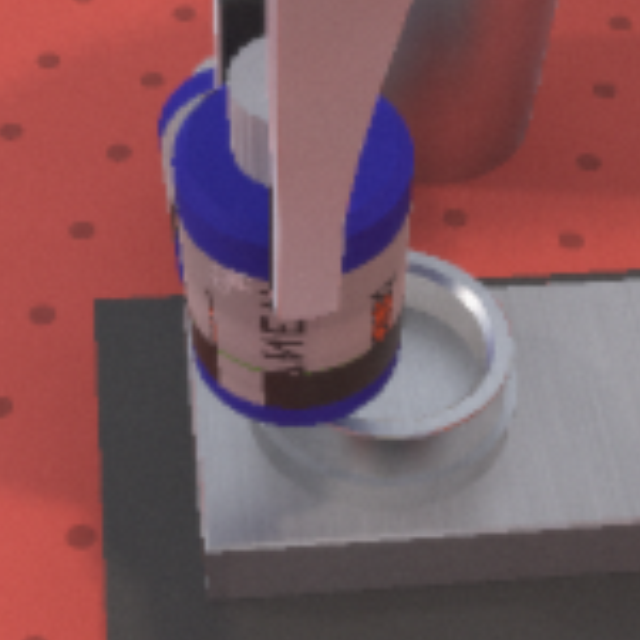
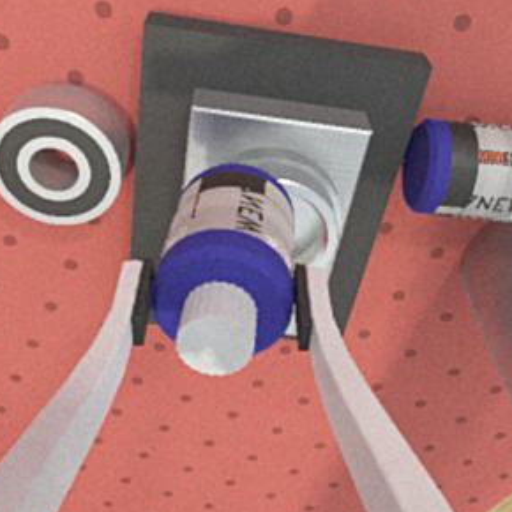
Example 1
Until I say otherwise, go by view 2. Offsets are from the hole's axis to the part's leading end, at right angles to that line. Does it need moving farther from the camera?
Yes.

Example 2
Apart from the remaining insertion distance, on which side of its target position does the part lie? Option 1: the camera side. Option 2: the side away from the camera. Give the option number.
1

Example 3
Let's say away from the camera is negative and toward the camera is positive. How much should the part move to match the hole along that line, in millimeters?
-19.3 mm

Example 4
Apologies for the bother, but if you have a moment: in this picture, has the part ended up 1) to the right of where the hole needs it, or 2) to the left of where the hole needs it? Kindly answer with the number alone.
2

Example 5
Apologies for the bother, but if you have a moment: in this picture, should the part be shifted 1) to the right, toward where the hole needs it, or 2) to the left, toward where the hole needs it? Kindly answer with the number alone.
1

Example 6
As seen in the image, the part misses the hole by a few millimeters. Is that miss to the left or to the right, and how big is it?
To the left, 10.0 mm

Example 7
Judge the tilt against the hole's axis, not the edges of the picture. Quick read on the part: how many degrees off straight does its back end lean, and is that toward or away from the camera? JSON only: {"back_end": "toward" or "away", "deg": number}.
{"back_end": "toward", "deg": 3}

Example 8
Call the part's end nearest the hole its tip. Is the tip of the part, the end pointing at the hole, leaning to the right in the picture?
Yes

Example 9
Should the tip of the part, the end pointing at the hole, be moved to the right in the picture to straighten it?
No
